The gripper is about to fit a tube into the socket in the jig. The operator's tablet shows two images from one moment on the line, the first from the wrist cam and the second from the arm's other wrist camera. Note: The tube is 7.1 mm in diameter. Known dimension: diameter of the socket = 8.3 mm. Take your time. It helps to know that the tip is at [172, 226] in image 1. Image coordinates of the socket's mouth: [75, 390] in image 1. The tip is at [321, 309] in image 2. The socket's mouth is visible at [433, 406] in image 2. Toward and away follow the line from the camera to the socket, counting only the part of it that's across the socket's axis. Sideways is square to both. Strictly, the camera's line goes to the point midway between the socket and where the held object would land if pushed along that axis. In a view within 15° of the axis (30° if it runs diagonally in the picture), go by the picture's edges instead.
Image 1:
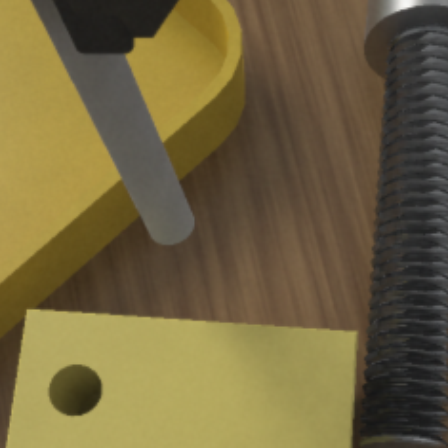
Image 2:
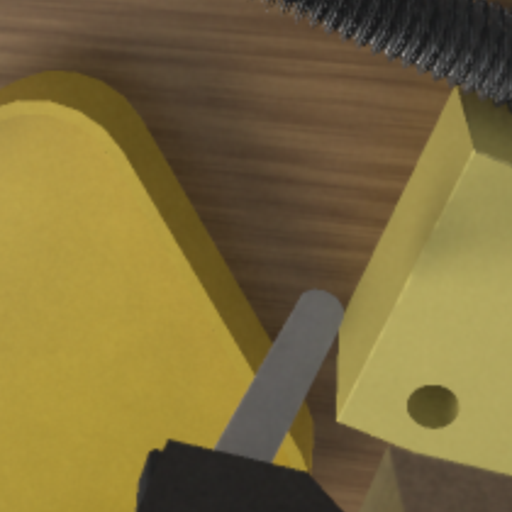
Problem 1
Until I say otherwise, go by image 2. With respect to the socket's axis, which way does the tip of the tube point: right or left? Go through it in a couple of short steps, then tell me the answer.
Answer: Tip at [321, 309]
20 mm back along its center line: [274, 395]
If it were straight, that would be at [316, 389]
The difference has a component of 42.3 px left
At about 7.54 px/mm, that's 42.3 / 7.54 = 5.6 mm
Its tail end leans asin(5.6 / 20) = 16° that way, so its tip points right
Answer: Right
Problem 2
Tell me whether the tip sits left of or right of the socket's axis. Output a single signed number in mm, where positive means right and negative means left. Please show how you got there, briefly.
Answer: Tip at [321, 309], socket at [433, 406]
Gap along the axis ≈ 8.3 mm
Pushed straight in, it lands at [322, 281]
Its miss has a component of 105.9 px left
Scale that way ≈ 6.37 px/mm
Offset = 105.9 / 6.37 = 16.6 mm
Answer: -16.6
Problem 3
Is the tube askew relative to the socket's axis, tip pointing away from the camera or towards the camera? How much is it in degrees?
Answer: 5° towards
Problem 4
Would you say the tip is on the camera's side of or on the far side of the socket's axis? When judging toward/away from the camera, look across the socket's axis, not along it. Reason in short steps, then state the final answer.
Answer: Image 2: tip at [321, 309], socket at [433, 406]
Image 1: tip at [172, 226], socket at [75, 390]
Let g be the gap along the axis, d the offset away from image 2's camera, and s the offset to the right in image 2
s ≈ -16.6 mm
In image 2 it looks -14.6 mm out along the axis: 0.58 g + 0.81 d + 0.06 s = -14.6
In image 1 it looks 27.5 mm across the axis (right is positive): -0.91 d - 0.41 s = 27.5
Solving: g = 8.3 mm, d = -22.7 mm
Answer: Camera's side
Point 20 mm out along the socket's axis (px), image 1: [37, 351]
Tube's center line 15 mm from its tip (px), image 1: [139, 154]
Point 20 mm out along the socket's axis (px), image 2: [442, 492]
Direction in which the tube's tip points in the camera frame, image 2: [0.40, -0.39, 0.83]
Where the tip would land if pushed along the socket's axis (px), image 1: [178, 249]
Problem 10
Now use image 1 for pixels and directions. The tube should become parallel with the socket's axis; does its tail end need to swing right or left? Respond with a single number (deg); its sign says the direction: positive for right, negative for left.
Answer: 3
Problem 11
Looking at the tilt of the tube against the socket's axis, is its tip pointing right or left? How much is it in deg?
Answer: 3° right
